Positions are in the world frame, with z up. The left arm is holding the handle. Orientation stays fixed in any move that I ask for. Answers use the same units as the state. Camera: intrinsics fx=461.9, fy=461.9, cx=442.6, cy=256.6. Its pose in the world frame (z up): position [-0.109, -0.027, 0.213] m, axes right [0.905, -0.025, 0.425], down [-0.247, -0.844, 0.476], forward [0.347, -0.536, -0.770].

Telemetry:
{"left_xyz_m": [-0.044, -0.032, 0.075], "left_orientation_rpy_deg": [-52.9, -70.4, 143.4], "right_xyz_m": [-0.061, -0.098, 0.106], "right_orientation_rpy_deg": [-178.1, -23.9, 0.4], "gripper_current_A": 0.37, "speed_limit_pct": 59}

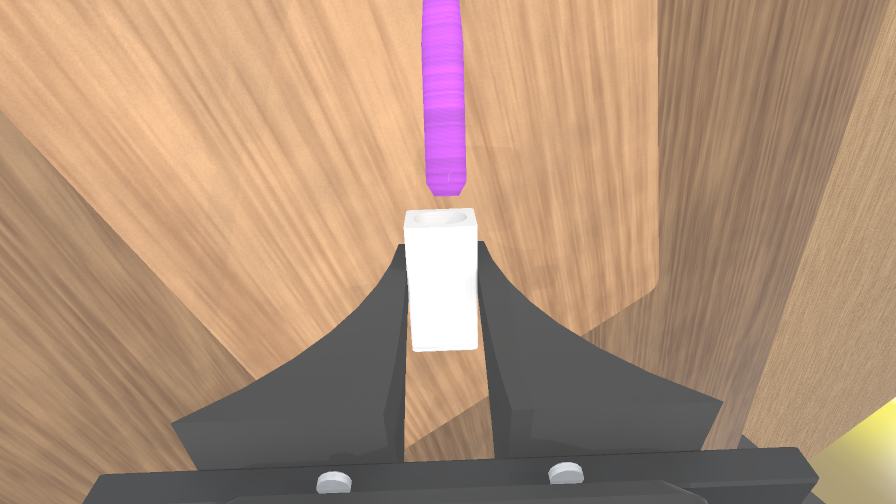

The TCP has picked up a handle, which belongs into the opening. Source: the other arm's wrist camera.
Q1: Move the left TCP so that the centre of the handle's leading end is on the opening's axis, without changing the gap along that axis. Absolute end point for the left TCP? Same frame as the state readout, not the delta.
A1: [-0.052, -0.030, 0.088]
